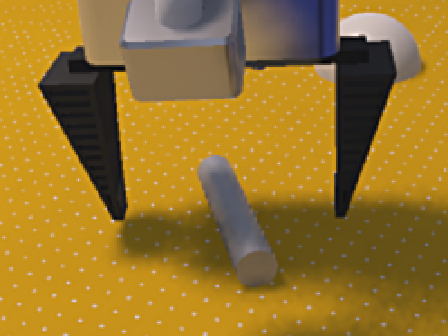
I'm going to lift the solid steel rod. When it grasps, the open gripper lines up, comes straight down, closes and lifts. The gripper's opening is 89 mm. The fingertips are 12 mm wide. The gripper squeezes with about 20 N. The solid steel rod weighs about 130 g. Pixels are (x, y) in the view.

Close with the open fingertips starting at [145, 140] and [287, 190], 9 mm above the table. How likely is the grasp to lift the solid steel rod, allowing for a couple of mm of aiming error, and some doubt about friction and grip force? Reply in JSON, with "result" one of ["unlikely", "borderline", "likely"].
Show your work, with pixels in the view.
Way in: clear.
The fingers overlap it by 7 mm from their tips.
They only catch its edge, so the first finger pushes it aside.
Answer: {"result": "unlikely"}
